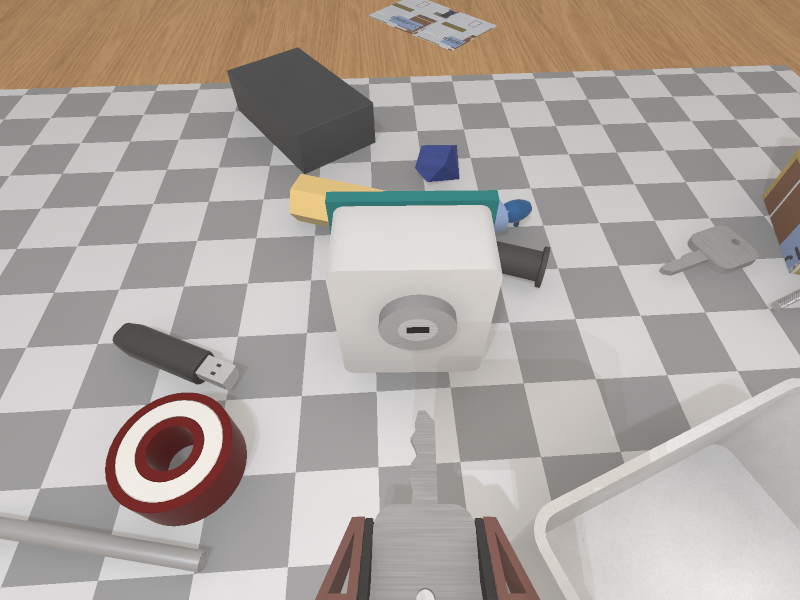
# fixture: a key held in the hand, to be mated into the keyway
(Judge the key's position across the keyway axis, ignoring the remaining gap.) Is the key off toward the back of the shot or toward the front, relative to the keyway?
Toward the front
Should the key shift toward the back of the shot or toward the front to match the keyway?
Toward the back
